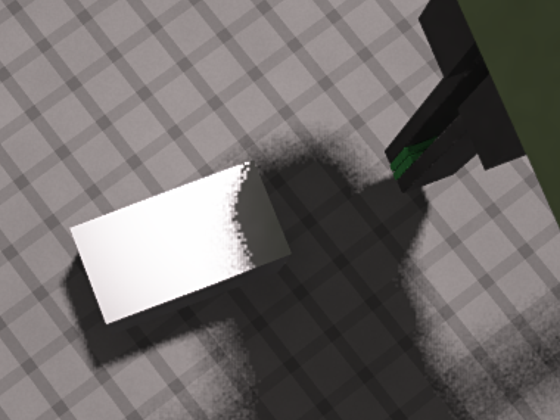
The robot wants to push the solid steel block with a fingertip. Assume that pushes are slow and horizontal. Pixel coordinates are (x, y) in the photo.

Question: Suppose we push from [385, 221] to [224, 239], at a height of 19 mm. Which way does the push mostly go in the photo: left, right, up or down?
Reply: left

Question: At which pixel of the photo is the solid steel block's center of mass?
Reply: [179, 250]

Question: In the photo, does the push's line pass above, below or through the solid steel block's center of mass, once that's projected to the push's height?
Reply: Through it

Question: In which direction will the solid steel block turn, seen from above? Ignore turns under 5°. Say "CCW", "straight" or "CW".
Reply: straight
